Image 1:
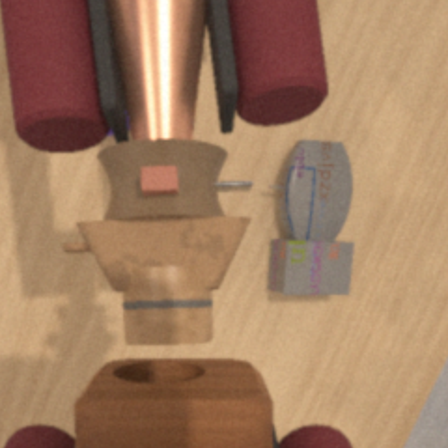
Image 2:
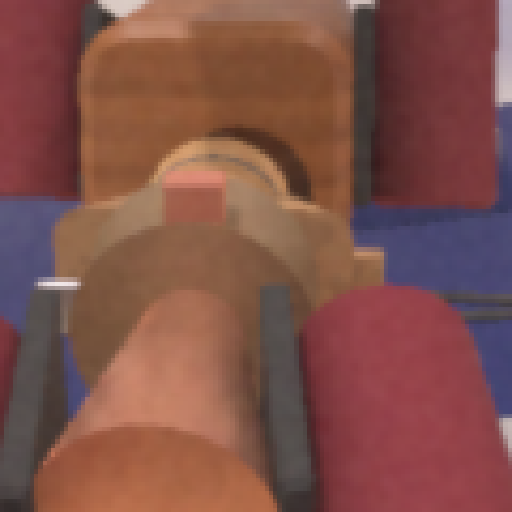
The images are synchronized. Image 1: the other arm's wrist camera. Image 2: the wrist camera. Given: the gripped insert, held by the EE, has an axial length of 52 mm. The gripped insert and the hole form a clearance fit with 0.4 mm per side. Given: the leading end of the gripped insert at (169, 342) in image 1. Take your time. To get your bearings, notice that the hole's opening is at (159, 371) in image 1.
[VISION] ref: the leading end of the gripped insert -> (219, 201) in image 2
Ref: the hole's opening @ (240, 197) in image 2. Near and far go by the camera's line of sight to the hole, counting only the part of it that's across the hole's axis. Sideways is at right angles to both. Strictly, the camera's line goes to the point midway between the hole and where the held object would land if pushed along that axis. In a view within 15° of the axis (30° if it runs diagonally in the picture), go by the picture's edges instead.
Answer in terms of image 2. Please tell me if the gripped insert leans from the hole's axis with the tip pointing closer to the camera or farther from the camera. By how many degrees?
Closer, 7°
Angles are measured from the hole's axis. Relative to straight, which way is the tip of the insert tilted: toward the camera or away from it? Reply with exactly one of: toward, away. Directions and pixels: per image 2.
toward
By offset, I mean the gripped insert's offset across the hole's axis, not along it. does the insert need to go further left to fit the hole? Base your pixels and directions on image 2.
no
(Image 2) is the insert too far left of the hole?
yes
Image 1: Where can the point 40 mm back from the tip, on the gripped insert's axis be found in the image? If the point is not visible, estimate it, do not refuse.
(159, 65)
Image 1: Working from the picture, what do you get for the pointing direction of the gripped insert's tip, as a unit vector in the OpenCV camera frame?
[0.03, 1.00, 0.09]
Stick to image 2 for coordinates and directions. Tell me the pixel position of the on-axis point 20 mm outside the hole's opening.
(218, 256)
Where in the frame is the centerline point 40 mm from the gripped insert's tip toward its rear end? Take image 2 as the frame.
(173, 428)
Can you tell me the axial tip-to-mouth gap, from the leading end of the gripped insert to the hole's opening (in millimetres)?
5 mm
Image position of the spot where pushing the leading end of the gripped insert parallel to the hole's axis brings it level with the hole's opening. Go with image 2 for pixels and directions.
(224, 189)
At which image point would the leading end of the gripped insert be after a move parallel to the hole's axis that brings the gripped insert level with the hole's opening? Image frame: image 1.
(169, 372)
